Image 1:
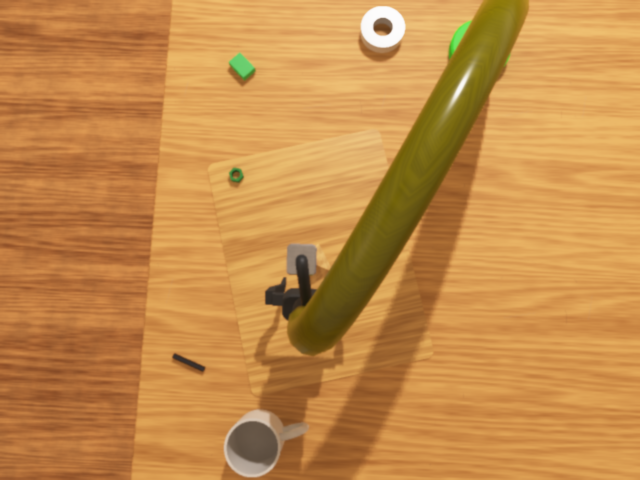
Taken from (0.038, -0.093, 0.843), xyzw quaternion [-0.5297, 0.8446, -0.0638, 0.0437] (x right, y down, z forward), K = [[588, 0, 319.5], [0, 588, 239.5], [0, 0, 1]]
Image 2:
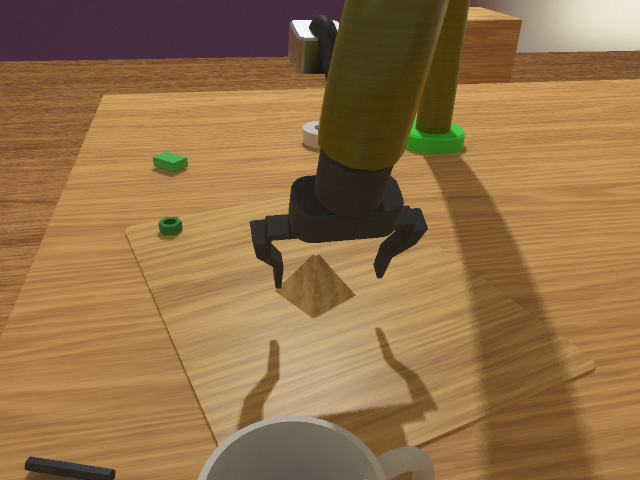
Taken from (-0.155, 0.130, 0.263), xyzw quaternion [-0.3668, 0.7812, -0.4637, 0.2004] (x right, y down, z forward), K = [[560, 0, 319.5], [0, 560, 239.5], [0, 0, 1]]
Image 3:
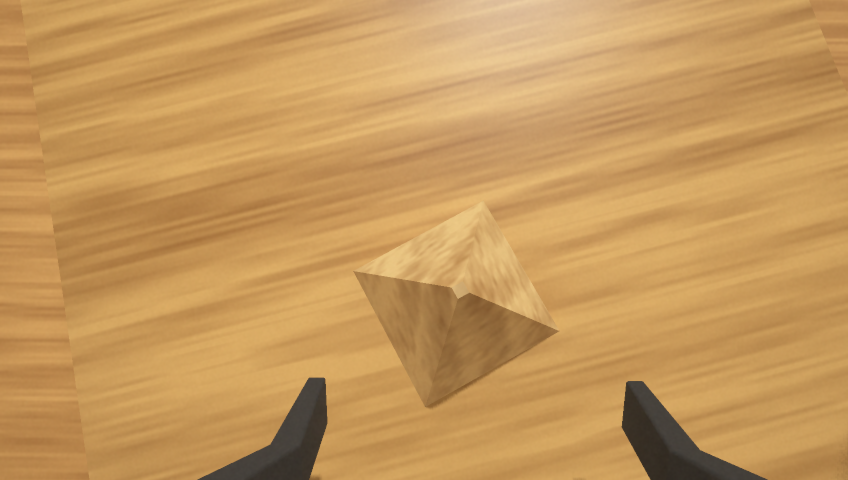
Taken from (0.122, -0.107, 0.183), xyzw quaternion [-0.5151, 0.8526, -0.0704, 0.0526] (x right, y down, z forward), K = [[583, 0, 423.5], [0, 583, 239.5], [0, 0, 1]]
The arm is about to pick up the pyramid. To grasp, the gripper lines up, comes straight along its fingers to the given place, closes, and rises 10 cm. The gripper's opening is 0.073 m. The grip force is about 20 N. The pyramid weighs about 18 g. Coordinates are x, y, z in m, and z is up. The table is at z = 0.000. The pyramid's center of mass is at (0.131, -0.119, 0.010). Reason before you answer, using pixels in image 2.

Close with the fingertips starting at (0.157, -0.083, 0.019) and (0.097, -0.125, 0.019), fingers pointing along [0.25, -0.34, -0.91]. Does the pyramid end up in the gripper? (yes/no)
Open fingertips: (260, 274) and (350, 288)
Their height above the table: 0.019 m
Way in: clear.
The fingers overlap it by 0.006 m from their tips.
They meet a corner or a slope.
That's too steep for friction to hold.
Answer: no
